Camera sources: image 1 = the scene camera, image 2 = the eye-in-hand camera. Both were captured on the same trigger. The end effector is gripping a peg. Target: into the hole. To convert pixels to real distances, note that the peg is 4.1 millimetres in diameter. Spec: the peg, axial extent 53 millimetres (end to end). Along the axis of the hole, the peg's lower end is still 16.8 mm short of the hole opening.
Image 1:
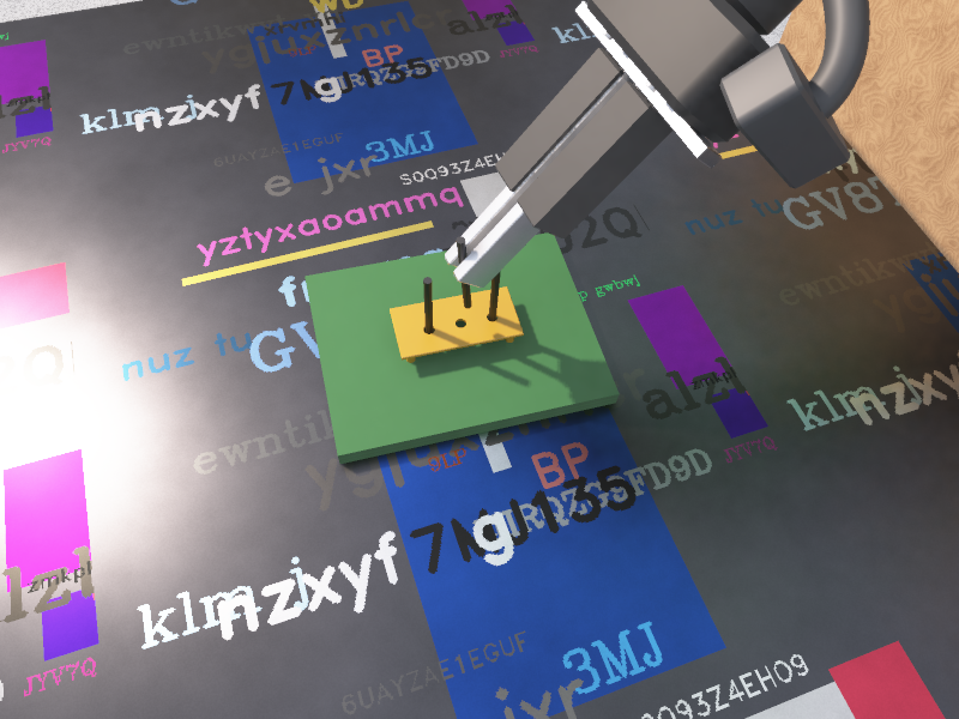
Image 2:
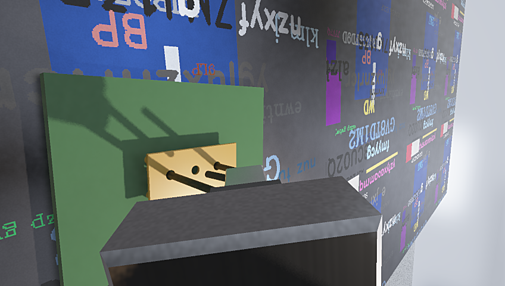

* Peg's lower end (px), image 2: (207, 174)
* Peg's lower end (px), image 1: (467, 305)
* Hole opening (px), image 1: (461, 323)
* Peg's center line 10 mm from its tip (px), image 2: (219, 176)

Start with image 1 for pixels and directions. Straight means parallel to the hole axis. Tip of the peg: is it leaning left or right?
Right.

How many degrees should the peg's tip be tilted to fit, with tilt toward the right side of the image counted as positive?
-5°
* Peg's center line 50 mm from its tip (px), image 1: (461, 244)

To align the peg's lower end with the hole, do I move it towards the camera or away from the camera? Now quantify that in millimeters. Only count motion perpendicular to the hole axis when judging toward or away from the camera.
Away, 0.3 mm
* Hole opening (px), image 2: (195, 170)
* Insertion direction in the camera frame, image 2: [-0.71, -0.10, 0.69]
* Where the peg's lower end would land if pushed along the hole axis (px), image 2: (191, 169)
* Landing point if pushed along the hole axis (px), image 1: (467, 323)
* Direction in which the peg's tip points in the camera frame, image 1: [0.04, 0.49, 0.87]
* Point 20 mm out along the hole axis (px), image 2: (215, 176)

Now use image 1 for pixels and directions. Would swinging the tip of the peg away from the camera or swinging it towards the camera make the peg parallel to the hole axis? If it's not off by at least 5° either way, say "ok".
ok

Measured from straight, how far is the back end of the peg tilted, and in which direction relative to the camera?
2°, toward the camera

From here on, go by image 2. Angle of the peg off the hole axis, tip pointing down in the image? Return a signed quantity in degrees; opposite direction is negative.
3

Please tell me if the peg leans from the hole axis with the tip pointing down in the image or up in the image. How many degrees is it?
Down, 3°
